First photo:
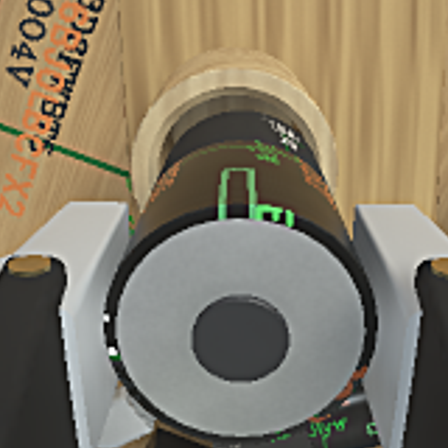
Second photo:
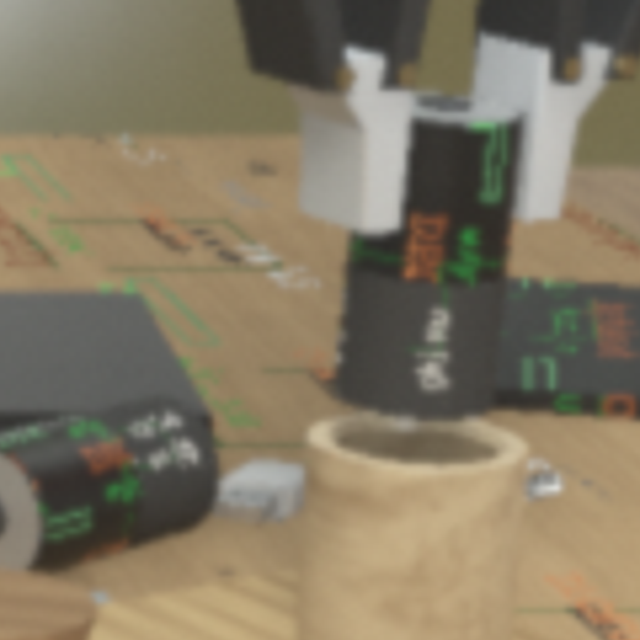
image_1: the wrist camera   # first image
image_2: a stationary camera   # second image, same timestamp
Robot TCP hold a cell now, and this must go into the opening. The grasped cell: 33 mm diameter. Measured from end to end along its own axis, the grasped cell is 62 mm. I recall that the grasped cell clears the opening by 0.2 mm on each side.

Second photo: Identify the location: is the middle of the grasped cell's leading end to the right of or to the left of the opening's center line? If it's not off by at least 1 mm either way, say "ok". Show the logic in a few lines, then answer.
Tip at (412, 400), opening at (417, 440)
Gap along the axis ≈ 8.4 mm
Pushed straight in, it lands at (409, 439)
Its miss has a component of 8.4 px to the left
Scale that way ≈ 4.88 px/mm
Offset = 8.4 / 4.88 = 1.7 mm
Final answer: Left
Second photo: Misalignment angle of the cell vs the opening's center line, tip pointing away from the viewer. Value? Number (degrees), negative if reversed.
0
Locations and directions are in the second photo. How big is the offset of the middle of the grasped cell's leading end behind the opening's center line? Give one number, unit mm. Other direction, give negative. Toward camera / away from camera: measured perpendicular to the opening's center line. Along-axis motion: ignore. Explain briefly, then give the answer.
The second photo: tip at (412, 400), opening at (417, 440)
The first photo: tip at (241, 189), opening at (234, 172)
Let g be the gap along the axis, d the offset away from the second photo's camera, and s the offset to the right in the second photo
s ≈ -1.7 mm
In the second photo it looks 8.1 mm out along the axis: 0.97 g + 0.26 d = 8.1
In the first photo it looks 1.2 mm across the axis (right is positive): -0.69 d - 0.72 s = 1.2
Solving: g = 8.3 mm, d = 0.0 mm
Final answer: 0.0
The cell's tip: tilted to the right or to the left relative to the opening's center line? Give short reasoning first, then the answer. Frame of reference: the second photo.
Tip at (412, 400)
50 mm back along its center line: (438, 160)
If it were straight, that would be at (429, 160)
The difference has a component of 8.9 px to the right
At about 5.01 px/mm, that's 8.9 / 5.01 = 1.8 mm
Its rear end leans asin(1.8 / 50) = 2° that way, so its tip points to the left
Final answer: Left
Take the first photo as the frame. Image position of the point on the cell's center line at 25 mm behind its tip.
(241, 232)
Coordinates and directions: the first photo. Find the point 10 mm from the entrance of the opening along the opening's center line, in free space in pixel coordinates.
(235, 186)
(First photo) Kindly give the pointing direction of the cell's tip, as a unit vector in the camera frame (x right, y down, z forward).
[-0.01, -0.33, 0.94]
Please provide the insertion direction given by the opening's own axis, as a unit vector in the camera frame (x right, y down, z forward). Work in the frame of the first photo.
[-0.04, -0.36, 0.93]
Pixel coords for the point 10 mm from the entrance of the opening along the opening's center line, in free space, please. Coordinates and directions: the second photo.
(421, 393)
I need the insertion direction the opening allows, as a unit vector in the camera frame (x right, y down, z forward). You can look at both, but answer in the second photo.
[-0.03, 0.96, 0.28]
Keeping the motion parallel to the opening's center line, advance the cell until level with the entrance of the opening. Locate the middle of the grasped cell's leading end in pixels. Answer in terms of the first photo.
(240, 177)
